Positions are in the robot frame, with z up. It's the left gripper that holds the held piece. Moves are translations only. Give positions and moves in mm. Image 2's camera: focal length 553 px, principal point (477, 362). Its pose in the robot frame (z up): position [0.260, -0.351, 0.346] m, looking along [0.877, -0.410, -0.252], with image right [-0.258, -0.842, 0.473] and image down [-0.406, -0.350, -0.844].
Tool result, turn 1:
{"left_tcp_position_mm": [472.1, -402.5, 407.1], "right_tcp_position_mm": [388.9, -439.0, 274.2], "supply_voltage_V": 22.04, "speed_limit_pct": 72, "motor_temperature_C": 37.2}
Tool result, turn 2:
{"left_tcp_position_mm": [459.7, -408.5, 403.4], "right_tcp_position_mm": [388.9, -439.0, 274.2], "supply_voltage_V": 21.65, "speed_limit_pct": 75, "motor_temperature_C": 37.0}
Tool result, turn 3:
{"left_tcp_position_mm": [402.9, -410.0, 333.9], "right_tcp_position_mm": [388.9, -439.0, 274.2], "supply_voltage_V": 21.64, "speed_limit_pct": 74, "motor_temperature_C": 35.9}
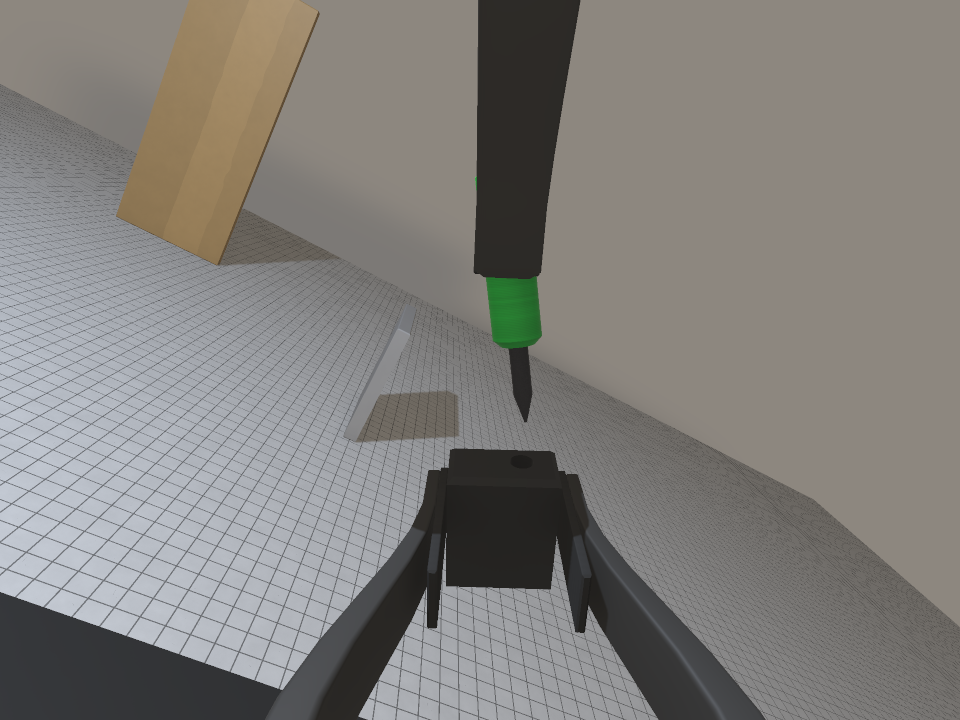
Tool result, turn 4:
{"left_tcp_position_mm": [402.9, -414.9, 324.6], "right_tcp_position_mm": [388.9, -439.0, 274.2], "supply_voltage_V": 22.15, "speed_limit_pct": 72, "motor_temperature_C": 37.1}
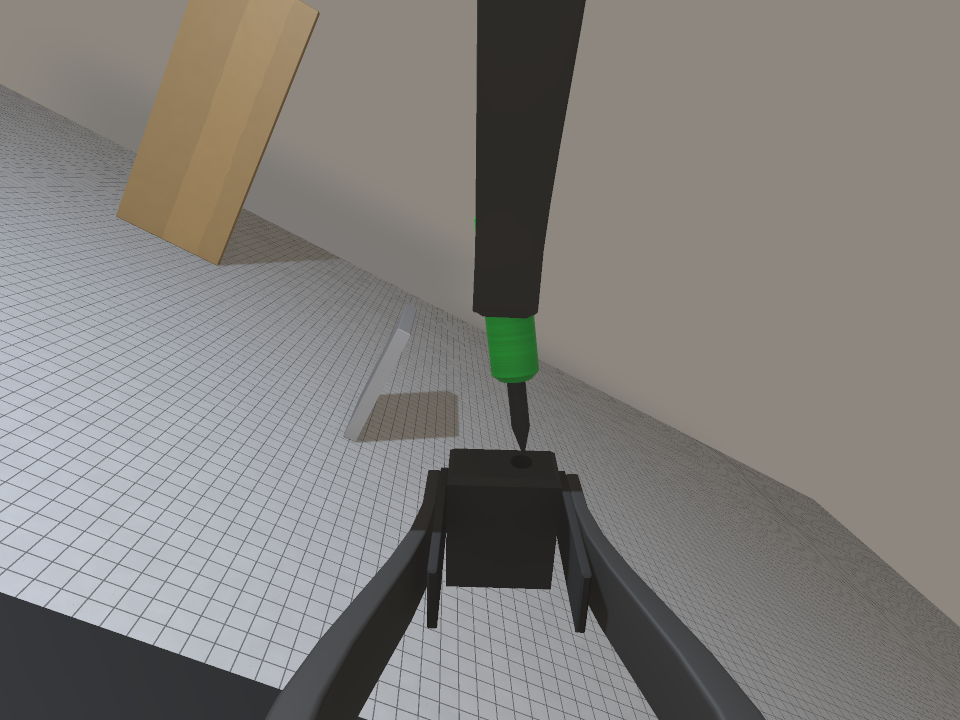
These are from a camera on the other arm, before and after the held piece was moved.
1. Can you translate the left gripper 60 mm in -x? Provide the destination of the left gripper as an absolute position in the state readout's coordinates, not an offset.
[342.9, -414.9, 324.6]
